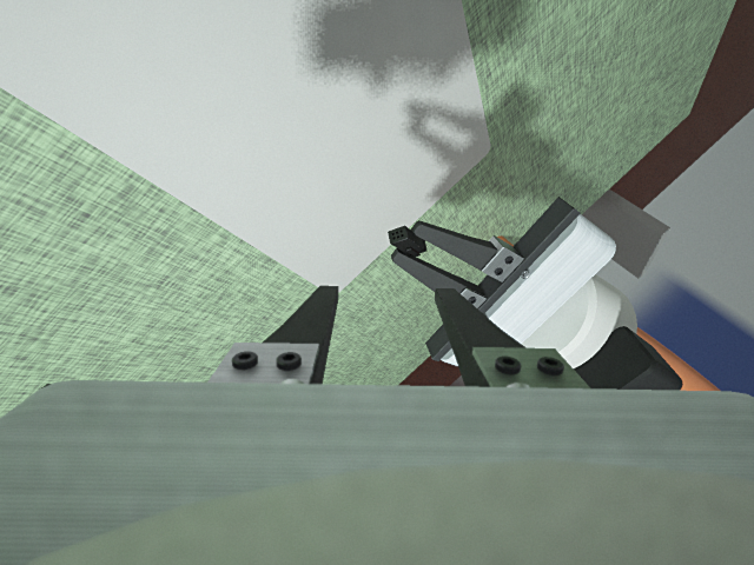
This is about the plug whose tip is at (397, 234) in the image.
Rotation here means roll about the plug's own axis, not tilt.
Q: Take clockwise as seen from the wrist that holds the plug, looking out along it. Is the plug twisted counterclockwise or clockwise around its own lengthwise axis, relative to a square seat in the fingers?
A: Counterclockwise

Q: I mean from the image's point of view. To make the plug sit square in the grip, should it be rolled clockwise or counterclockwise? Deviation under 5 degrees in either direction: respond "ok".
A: Counterclockwise
